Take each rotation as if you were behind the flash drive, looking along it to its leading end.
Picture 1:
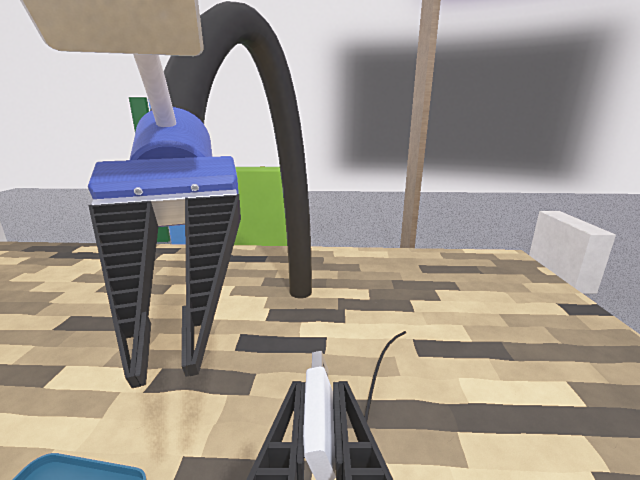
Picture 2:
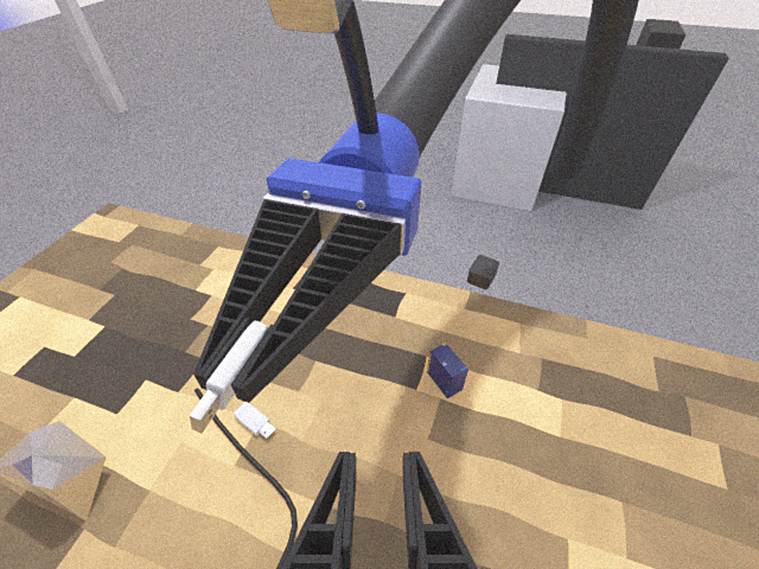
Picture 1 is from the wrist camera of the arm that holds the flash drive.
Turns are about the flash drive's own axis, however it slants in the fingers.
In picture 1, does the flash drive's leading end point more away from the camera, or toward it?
Away
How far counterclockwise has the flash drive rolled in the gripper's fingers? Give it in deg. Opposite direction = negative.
+15.8
